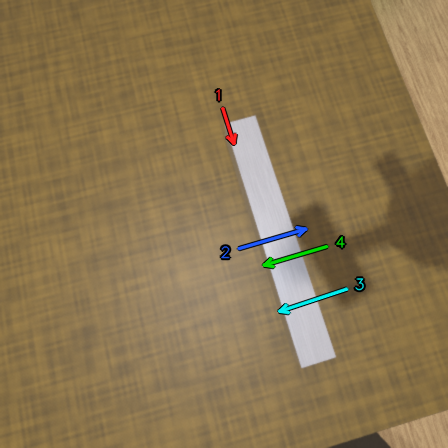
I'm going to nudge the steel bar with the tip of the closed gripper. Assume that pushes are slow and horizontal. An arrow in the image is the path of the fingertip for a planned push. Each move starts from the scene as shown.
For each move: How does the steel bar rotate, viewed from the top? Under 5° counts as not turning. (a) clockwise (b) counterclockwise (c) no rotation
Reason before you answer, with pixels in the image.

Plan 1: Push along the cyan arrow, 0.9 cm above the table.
Center of mass: (273, 234)
Path: (346, 289) to (279, 311)
Looking along the push, its line passes 7.1 cm left of the center of mass.
Pushing on the left turns it clockwise.
Answer: a

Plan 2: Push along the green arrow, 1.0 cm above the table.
Center of mass: (273, 234)
Path: (326, 246) to (264, 265)
Looking along the push, its line passes 2.6 cm left of the center of mass.
Pushing on the left turns it clockwise.
Answer: a
